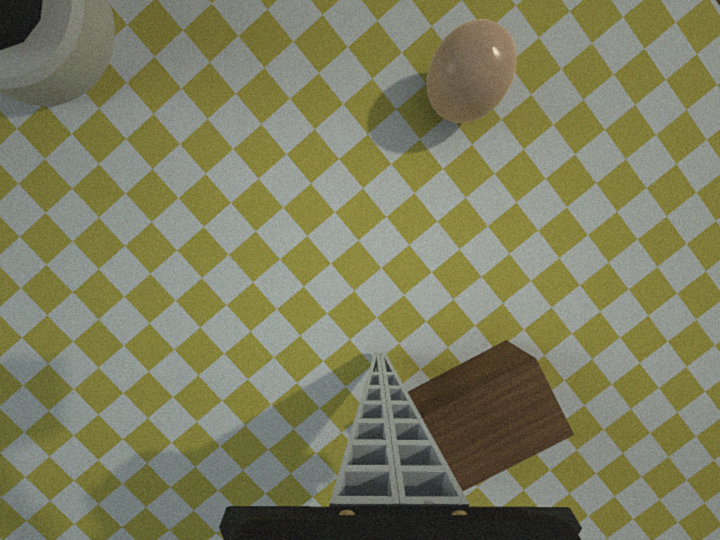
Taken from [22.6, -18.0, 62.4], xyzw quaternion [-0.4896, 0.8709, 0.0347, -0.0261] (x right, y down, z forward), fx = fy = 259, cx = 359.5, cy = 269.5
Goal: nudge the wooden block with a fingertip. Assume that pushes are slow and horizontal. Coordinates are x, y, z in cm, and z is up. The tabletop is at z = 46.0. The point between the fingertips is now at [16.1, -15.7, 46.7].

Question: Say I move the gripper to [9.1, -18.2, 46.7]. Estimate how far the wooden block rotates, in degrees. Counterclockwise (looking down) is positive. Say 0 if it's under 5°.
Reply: 45

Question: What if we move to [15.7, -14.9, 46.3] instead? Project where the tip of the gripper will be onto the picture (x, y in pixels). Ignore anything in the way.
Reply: [372, 365]

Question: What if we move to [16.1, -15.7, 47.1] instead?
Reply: [380, 359]

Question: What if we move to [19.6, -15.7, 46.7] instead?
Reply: [350, 310]
